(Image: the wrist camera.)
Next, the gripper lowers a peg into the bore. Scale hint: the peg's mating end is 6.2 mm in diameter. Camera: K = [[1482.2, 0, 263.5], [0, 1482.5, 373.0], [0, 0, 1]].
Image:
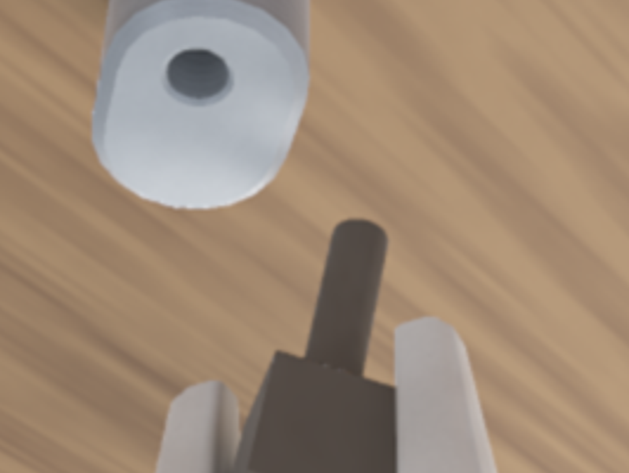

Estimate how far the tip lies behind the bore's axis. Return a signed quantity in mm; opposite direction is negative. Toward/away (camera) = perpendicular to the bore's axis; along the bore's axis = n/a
+17.4

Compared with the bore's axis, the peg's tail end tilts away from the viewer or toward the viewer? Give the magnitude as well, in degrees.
away, 1°

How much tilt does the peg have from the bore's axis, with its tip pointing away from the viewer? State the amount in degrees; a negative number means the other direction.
-1
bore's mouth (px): [197, 77]
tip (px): [360, 238]
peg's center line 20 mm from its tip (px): [330, 381]
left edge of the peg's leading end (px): [331, 234]
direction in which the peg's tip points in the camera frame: [0.19, -0.76, 0.62]

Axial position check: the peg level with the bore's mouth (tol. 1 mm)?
no
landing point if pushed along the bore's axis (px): [359, 207]
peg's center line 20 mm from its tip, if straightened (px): [363, 381]
